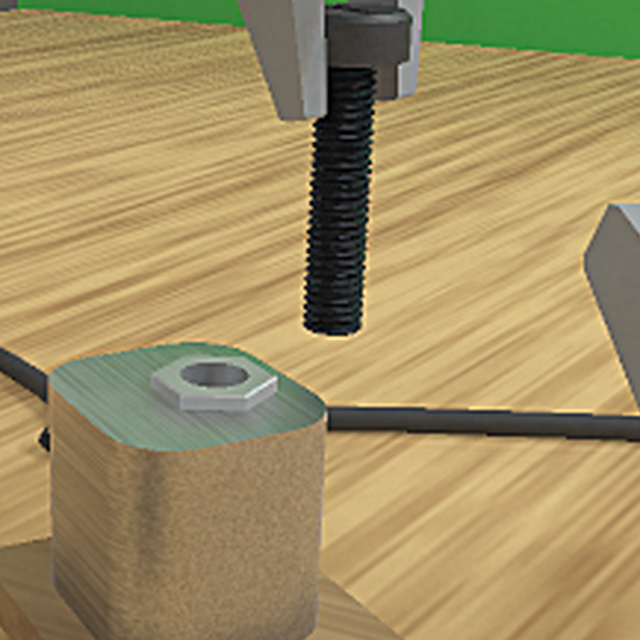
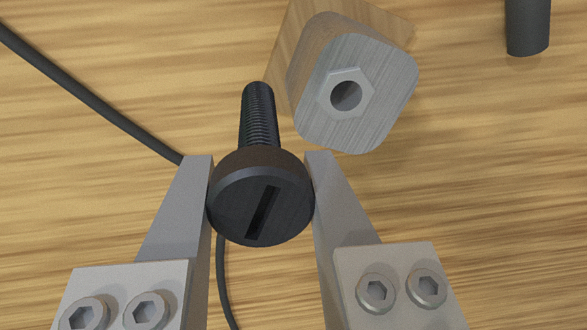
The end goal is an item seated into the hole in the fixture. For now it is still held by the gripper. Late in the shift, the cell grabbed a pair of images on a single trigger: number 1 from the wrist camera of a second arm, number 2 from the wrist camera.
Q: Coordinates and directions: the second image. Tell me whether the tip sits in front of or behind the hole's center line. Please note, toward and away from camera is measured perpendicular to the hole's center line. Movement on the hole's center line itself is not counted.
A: in front
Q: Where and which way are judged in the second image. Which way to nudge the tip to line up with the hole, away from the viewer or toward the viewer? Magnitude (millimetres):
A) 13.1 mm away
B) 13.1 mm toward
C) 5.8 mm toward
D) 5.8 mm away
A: A
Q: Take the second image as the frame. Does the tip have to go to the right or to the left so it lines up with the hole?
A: right
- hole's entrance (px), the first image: [213, 374]
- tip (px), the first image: [331, 327]
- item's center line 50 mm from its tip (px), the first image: [345, 76]
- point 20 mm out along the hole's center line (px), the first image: [215, 271]
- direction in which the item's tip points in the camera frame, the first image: [0.01, 0.96, 0.29]
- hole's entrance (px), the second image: [346, 96]
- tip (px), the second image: [258, 95]
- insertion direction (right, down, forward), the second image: [-0.12, -0.57, 0.82]
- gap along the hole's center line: 1.2 mm
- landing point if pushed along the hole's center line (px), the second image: [257, 94]
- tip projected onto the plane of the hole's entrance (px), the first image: [331, 332]
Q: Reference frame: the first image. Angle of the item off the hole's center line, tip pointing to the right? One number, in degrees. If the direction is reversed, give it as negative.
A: -1
